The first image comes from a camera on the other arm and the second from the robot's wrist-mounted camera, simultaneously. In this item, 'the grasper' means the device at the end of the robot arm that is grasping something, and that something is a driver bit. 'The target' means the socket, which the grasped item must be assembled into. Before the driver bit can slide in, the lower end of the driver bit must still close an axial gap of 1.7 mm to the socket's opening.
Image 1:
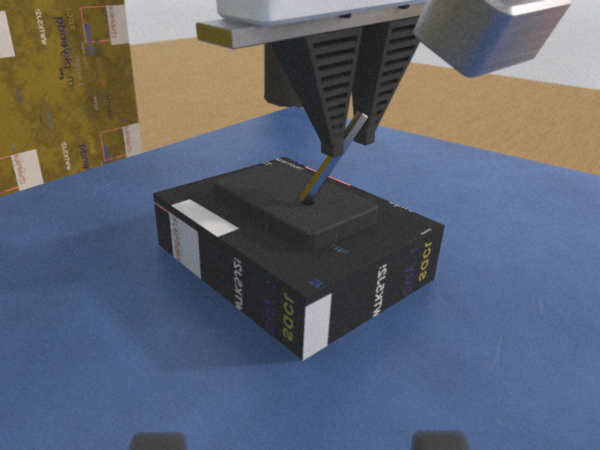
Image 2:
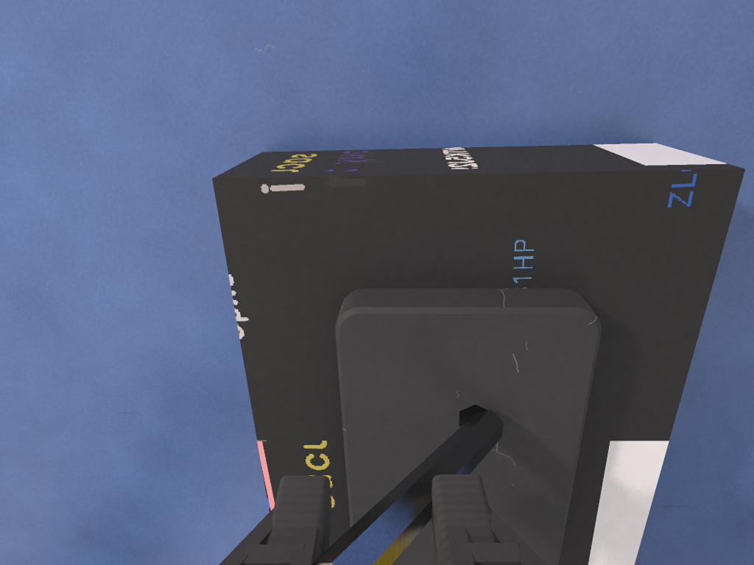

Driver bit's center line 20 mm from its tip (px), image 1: (327, 166)
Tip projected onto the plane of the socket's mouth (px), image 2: (488, 418)
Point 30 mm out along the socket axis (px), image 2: (500, 560)
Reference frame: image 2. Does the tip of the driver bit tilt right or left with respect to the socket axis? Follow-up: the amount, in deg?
26 degrees right
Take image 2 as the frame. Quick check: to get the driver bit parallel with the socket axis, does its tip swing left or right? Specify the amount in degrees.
26 degrees left
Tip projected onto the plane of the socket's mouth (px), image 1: (303, 204)
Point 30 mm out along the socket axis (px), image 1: (310, 142)
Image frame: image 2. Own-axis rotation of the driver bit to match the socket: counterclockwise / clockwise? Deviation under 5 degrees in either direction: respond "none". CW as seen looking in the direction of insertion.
none
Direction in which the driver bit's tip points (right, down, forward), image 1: [-0.55, 0.80, 0.24]
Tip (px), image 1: (304, 201)
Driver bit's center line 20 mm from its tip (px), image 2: (443, 471)
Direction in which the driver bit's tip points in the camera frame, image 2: [0.56, -0.13, 0.82]
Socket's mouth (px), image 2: (474, 418)
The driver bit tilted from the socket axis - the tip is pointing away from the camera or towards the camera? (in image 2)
Away
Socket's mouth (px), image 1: (307, 202)
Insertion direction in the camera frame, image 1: [-0.03, 0.88, 0.47]
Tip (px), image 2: (489, 424)
